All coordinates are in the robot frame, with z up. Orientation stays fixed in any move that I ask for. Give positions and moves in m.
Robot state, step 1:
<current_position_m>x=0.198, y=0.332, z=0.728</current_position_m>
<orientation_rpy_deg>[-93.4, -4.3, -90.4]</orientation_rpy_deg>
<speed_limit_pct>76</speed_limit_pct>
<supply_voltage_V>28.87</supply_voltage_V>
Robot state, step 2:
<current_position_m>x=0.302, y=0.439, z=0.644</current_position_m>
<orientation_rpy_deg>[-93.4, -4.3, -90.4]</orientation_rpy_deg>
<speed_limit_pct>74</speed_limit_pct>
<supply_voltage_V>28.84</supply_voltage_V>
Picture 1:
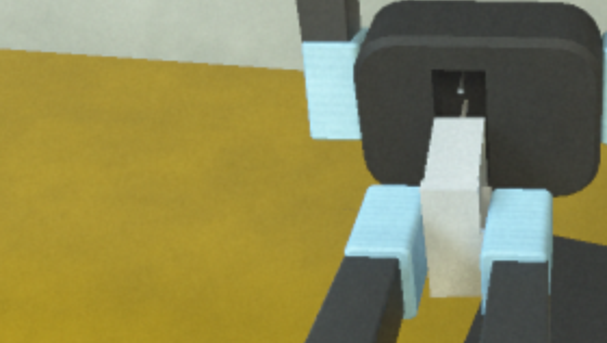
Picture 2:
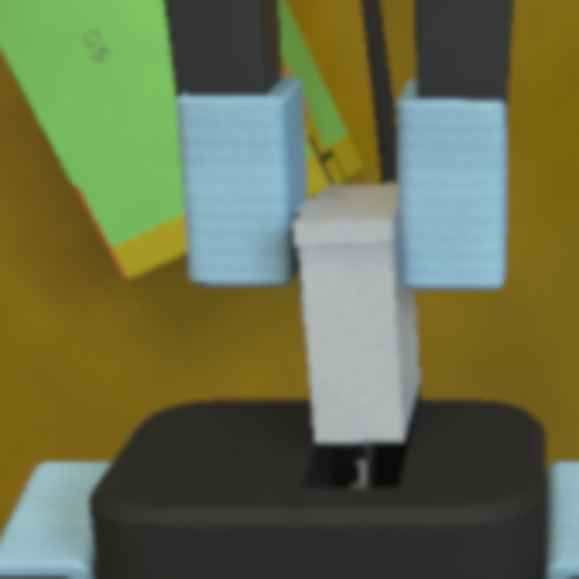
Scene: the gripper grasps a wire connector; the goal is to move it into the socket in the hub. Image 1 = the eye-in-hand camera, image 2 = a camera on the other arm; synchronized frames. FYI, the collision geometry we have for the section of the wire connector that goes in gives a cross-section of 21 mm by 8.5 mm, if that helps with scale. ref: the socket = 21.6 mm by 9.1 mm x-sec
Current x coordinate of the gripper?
0.302 m
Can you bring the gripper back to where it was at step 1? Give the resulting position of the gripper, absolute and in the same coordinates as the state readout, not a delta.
x=0.198, y=0.332, z=0.728
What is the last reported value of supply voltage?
28.84 V
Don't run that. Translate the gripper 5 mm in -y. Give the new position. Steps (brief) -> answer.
Now at x=0.302, y=0.439, z=0.644
Move by x=0.000, y=-0.005, z=0.000
x: 0.302 + 0.000 = 0.302
y: 0.439 - 0.005 = 0.434
z: 0.644 + 0.000 = 0.644
Final answer: x=0.302, y=0.434, z=0.644
